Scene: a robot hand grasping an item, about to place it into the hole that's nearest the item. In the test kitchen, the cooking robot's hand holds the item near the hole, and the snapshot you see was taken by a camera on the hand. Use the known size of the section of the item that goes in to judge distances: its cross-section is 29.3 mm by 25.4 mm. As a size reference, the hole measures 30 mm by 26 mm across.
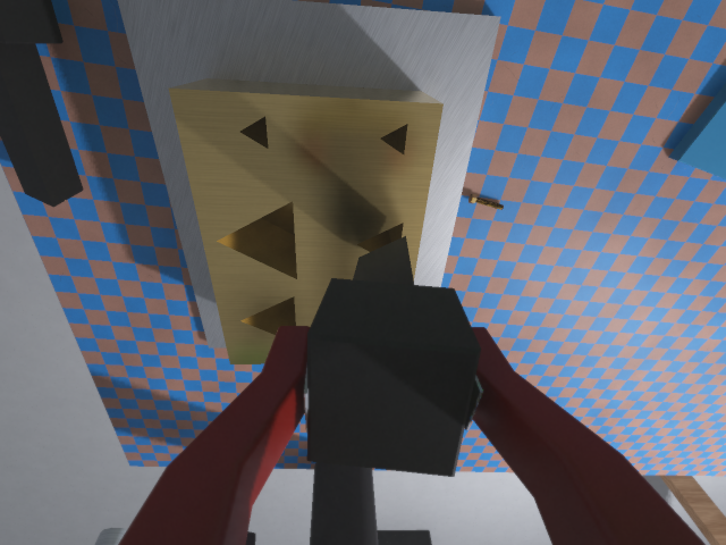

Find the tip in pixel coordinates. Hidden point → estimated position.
(388, 259)
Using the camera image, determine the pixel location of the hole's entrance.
(385, 245)
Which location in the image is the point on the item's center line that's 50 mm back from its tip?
(387, 295)
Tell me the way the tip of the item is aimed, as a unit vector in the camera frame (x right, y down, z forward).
[0.07, -0.35, 0.93]
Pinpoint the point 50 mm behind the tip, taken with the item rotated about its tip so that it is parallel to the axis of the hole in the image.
(401, 316)
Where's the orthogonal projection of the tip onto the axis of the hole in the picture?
(387, 253)
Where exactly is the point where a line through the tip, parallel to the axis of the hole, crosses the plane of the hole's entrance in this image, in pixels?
(386, 251)
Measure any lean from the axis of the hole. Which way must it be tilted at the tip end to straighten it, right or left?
left
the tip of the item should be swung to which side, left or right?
left
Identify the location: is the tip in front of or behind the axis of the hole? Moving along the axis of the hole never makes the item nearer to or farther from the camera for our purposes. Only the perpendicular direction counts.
Behind
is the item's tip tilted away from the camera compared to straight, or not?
yes
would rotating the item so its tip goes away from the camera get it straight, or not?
no
